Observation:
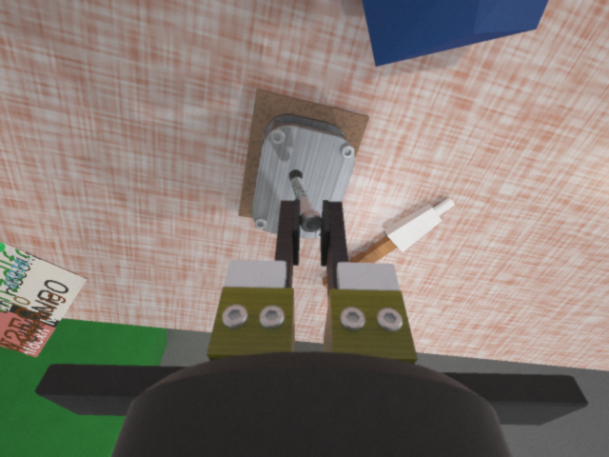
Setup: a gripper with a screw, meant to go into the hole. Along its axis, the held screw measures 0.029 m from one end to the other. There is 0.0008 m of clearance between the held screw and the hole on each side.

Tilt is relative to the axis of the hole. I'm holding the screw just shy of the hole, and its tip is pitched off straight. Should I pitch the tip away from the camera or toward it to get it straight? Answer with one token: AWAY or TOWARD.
AWAY
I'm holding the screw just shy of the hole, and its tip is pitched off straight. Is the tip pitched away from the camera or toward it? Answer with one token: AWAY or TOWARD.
TOWARD
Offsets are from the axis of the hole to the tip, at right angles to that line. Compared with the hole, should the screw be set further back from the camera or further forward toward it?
Further back
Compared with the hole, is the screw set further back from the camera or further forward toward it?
Further forward
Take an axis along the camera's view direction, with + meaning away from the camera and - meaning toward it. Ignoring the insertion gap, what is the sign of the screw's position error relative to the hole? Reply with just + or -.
-
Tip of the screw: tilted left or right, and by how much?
Left by 7°
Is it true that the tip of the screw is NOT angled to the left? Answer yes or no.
no
